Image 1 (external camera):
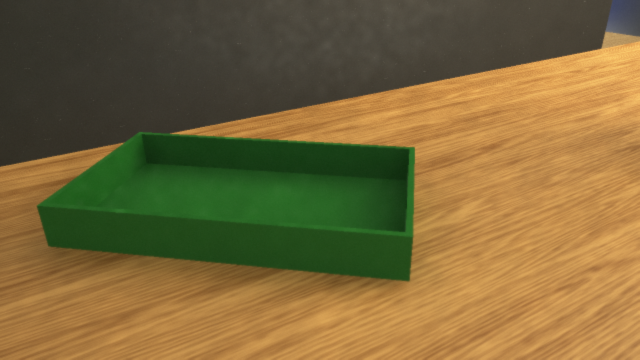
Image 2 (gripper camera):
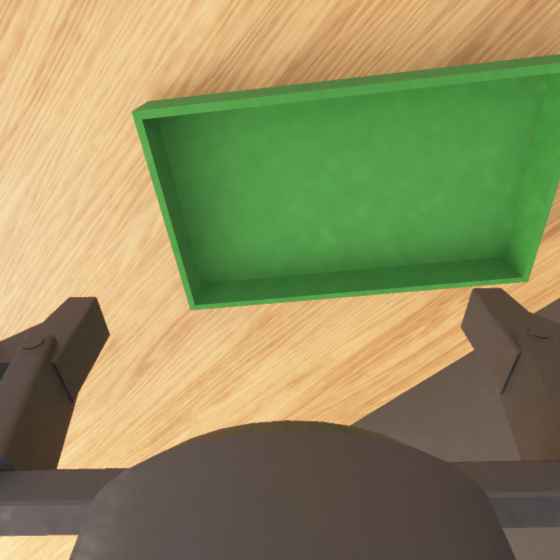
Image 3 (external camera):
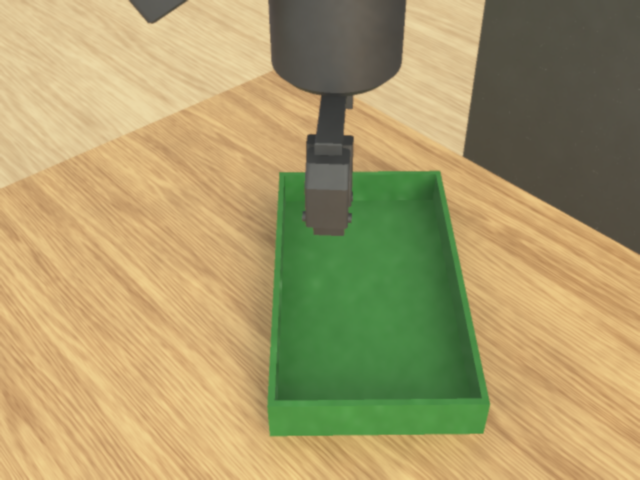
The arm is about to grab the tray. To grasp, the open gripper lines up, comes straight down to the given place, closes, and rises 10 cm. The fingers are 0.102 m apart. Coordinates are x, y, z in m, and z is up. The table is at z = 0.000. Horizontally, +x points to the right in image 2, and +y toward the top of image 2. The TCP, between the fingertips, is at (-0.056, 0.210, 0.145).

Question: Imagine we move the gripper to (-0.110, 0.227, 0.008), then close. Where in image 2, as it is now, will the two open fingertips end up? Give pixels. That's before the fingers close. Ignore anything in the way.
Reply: (92, 135) and (276, 130)

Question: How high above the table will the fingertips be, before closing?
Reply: 0.008 m

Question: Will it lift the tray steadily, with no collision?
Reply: Yes.

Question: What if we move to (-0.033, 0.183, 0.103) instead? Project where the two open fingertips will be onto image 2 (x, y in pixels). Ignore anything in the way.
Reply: (216, 302) and (464, 297)
